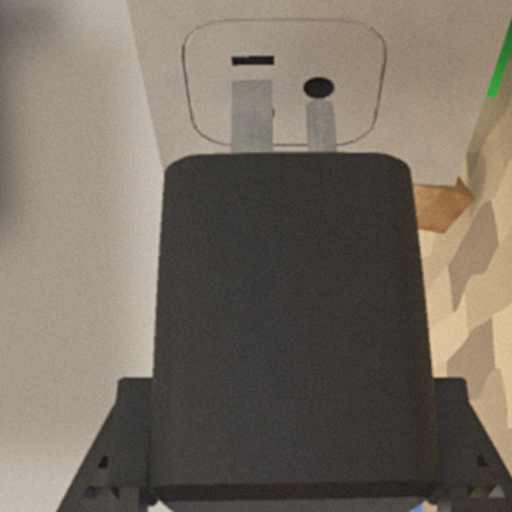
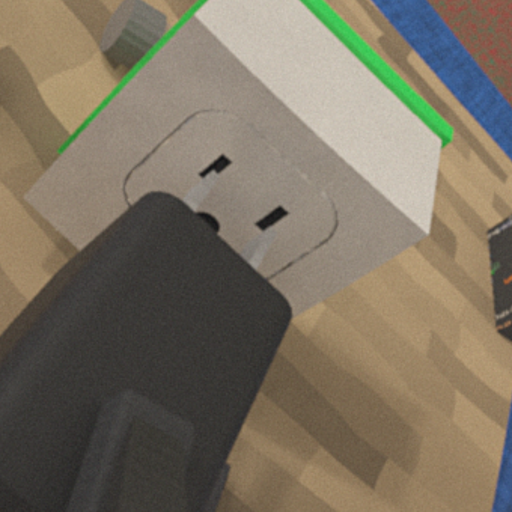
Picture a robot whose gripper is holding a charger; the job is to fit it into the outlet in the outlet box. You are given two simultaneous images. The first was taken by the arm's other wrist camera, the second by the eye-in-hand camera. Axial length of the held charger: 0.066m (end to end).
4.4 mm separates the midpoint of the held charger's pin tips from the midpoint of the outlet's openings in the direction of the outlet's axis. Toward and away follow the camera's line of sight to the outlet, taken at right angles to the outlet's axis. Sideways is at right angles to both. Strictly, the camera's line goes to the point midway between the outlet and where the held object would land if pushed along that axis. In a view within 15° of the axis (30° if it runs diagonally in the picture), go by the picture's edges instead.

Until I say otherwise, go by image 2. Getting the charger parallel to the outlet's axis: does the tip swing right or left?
Left

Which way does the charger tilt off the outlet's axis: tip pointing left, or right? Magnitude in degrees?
5° right

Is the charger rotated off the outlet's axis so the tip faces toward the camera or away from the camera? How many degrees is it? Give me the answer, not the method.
1° away

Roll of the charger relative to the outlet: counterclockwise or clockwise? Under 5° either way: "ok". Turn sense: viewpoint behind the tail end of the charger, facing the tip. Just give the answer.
ok
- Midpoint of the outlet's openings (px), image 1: x=284, y=87
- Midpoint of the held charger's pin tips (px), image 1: x=284, y=105
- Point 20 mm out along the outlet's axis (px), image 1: x=285, y=175
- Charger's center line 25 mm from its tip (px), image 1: x=287, y=232
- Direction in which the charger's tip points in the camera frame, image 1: [-0.02, -0.97, 0.26]
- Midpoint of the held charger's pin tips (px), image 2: x=216, y=223
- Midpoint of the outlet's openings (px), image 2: x=225, y=208
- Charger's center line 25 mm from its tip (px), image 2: x=148, y=321
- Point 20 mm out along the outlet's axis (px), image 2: x=183, y=286
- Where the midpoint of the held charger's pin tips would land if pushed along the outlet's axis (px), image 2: x=224, y=207
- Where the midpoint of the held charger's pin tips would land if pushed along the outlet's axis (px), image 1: x=284, y=88

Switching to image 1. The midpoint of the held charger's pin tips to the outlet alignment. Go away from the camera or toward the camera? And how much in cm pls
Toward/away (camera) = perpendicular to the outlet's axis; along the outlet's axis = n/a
0.01 cm toward
